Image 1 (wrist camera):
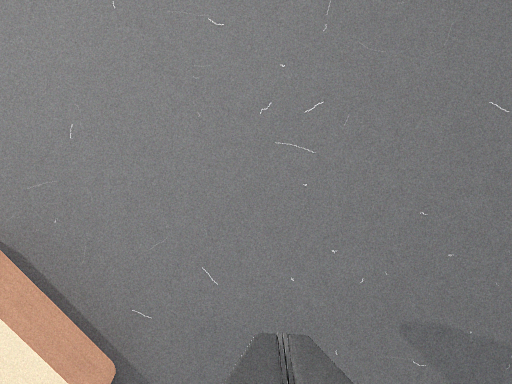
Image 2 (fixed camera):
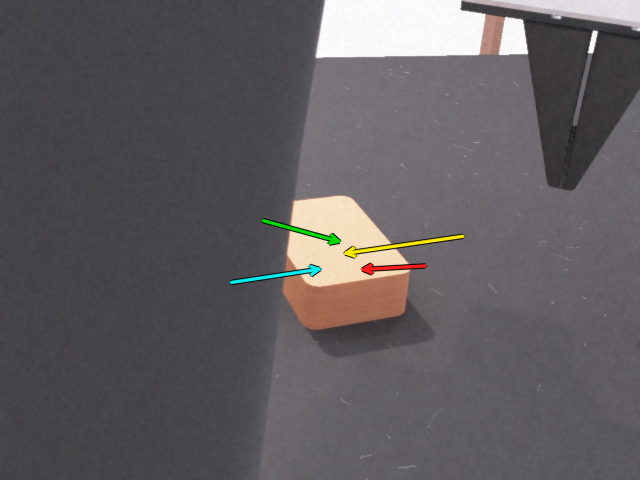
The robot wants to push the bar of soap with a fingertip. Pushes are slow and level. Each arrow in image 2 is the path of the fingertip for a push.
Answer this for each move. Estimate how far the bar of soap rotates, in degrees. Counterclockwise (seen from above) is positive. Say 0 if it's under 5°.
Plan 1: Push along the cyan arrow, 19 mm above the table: 18
